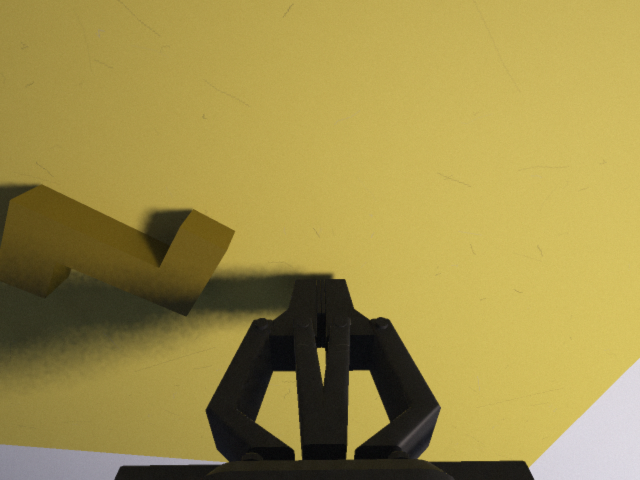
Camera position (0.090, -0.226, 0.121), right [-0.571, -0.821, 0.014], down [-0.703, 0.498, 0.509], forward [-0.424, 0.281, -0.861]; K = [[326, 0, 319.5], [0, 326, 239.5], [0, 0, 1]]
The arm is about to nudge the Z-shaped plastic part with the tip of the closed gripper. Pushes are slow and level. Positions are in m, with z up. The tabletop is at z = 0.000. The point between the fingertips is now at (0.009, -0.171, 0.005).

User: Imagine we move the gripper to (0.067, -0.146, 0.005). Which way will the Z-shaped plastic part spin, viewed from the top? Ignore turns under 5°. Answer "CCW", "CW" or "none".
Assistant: CCW

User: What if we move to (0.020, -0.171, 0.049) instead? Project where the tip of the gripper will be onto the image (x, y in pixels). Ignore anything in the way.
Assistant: (302, 363)
